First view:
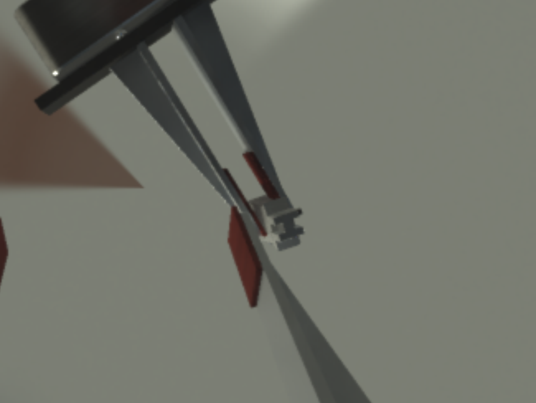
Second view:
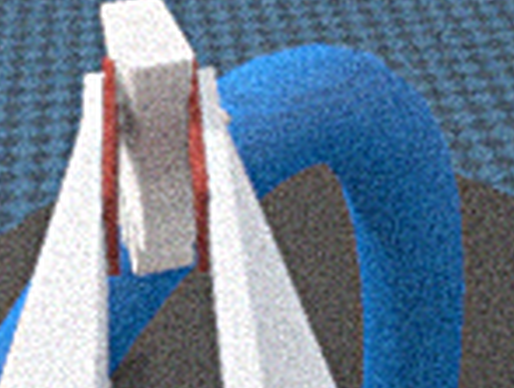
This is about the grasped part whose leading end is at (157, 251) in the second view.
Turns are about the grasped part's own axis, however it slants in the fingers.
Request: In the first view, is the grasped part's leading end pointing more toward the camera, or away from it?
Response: Toward
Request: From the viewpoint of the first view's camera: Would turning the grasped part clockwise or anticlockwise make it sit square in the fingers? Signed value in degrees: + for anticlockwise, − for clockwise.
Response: 13
